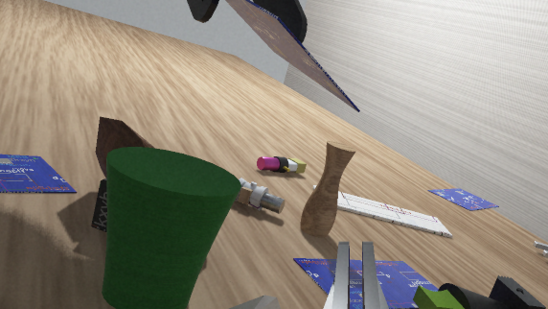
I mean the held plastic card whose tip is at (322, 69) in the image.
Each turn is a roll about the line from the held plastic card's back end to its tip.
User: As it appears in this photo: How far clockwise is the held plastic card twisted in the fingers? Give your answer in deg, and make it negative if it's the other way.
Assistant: 23
